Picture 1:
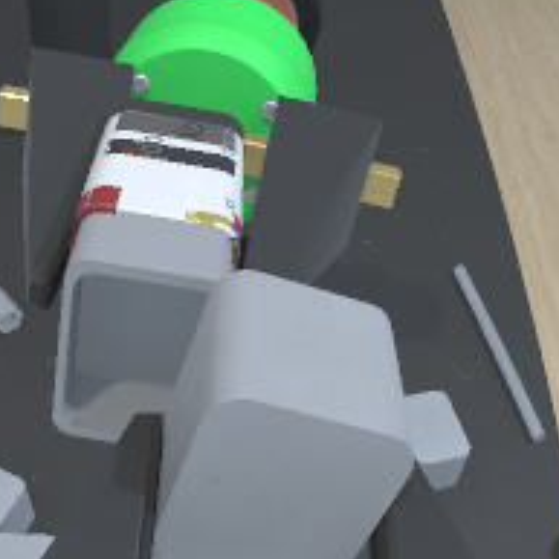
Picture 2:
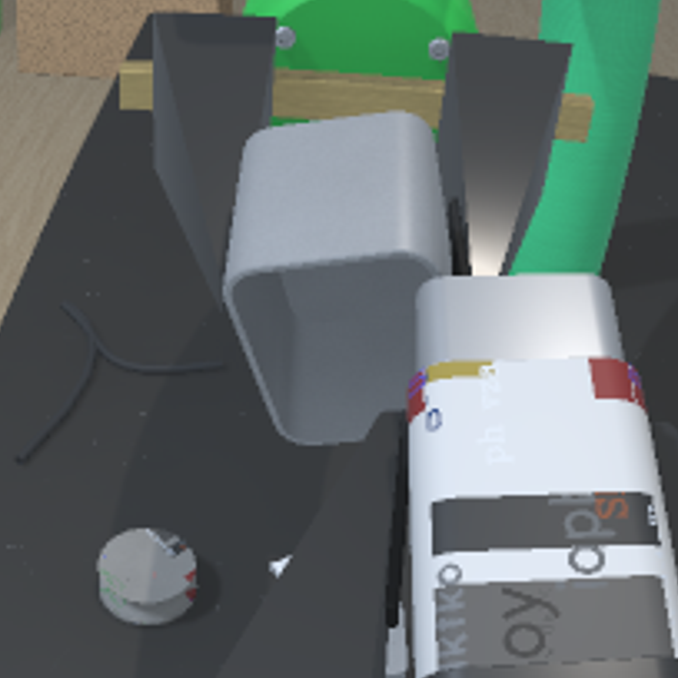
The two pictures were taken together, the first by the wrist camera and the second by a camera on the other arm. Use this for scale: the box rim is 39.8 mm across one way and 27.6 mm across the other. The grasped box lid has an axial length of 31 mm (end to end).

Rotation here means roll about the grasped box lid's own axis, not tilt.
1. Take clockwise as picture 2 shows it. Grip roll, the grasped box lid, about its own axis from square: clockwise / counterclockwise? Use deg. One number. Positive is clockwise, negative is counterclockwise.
-14
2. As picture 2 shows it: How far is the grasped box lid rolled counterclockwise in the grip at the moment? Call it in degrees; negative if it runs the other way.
+14
